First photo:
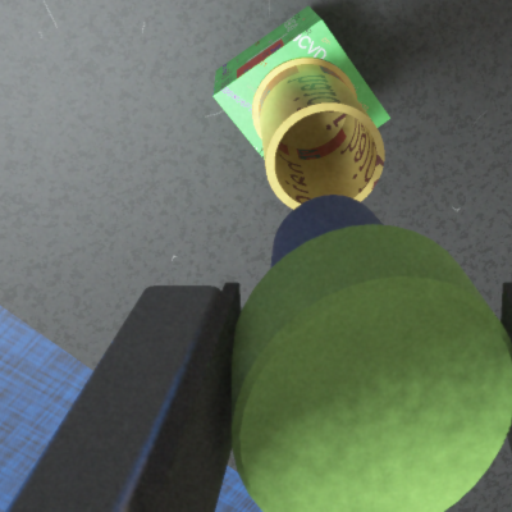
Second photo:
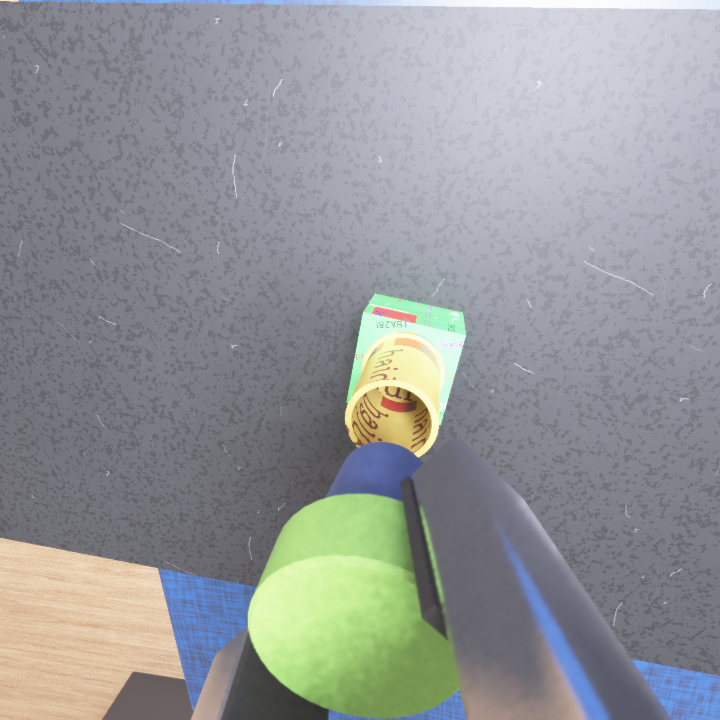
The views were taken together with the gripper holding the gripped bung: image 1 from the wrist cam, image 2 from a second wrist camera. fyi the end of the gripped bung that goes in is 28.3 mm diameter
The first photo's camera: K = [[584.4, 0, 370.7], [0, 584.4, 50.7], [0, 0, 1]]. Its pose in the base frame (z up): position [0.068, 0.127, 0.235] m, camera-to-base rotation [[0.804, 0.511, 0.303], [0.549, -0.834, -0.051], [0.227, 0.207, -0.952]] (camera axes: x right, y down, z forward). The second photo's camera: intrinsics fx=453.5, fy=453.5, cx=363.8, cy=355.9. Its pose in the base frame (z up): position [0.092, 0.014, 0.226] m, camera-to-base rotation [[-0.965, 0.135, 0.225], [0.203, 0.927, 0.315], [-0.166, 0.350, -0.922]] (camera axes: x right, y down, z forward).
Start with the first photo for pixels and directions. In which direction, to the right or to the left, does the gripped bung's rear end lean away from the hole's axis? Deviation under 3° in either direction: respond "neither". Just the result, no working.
neither
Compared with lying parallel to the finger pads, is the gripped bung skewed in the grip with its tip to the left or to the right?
Left
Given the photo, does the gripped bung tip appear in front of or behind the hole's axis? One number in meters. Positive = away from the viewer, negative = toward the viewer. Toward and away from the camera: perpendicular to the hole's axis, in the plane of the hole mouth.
0.0002
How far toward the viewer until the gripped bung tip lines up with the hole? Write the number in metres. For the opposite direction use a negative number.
0.0002
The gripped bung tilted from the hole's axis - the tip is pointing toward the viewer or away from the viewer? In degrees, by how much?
Away, 1.9°
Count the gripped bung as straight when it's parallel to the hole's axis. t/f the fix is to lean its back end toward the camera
false
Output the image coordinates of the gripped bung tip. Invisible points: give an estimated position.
(328,247)
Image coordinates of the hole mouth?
(326,160)
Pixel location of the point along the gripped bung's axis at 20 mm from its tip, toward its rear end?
(347,303)
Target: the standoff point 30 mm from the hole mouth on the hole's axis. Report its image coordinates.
(346,211)
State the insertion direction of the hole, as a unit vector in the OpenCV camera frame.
[-0.23, -0.21, 0.95]
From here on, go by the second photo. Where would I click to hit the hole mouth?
(391,422)
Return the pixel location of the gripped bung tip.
(384,479)
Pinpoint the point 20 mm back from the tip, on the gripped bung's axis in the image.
(375,535)
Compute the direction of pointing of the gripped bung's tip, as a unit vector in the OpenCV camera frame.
[0.14, -0.38, 0.91]
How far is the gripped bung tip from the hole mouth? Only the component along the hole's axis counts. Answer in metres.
0.0407 m
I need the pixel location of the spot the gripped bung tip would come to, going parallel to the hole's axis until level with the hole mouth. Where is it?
(399,408)
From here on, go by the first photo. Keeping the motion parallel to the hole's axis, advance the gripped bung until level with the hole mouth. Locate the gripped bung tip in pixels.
(305,169)
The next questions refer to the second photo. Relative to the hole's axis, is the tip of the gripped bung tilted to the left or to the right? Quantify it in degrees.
Left, 1.6°
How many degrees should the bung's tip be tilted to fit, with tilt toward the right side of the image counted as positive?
1.6°
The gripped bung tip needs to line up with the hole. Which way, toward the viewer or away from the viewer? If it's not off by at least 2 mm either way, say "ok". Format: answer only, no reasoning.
Away
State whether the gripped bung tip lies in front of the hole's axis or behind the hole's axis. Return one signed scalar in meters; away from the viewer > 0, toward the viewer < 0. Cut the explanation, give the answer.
-0.0060
